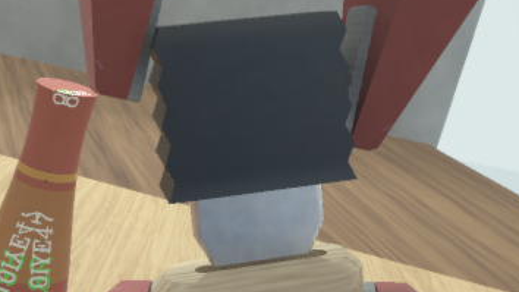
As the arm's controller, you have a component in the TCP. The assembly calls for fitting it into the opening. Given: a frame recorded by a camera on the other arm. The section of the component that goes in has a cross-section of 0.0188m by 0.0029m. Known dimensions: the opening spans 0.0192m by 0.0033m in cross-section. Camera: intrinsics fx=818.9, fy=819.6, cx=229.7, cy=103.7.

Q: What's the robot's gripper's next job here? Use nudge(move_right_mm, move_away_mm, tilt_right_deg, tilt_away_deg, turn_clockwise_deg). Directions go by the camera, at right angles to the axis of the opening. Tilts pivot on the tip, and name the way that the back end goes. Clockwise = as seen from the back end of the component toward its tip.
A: nudge(-0.1, 0.0, 0, 0, 0)
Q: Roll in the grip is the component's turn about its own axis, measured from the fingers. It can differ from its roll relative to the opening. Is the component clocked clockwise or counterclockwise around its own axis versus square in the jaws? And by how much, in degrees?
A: Clockwise, 6°
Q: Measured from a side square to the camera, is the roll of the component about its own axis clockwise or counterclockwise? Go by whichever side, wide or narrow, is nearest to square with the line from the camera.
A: Counterclockwise
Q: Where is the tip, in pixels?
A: (261, 257)
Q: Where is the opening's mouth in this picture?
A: (261, 260)
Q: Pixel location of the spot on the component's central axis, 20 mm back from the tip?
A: (249, 117)
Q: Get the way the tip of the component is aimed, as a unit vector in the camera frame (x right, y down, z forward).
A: [0.09, 0.99, 0.12]
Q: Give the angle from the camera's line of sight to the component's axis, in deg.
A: 73°
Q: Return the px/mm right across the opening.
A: 7.1
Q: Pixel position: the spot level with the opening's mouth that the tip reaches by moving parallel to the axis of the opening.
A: (261, 260)
